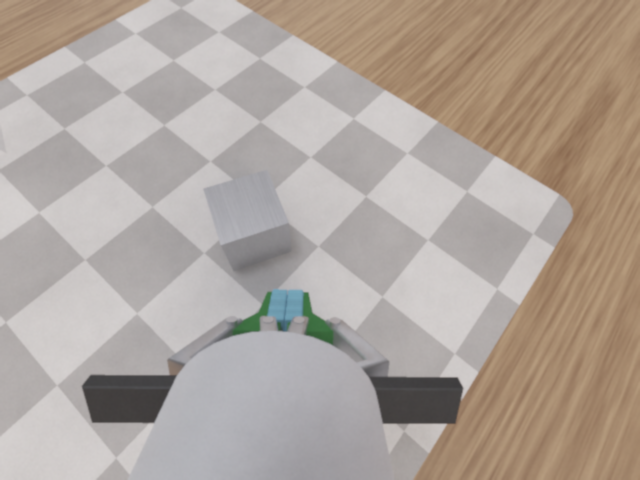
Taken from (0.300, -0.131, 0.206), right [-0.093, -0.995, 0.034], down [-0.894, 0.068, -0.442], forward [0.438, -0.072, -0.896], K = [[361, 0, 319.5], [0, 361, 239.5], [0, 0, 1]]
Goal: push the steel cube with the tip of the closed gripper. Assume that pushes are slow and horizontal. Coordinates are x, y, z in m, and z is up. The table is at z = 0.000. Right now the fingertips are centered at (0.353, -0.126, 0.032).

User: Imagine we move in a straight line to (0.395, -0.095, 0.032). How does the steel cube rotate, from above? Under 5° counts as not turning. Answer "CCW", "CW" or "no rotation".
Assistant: CW

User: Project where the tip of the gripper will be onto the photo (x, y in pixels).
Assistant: (227, 229)
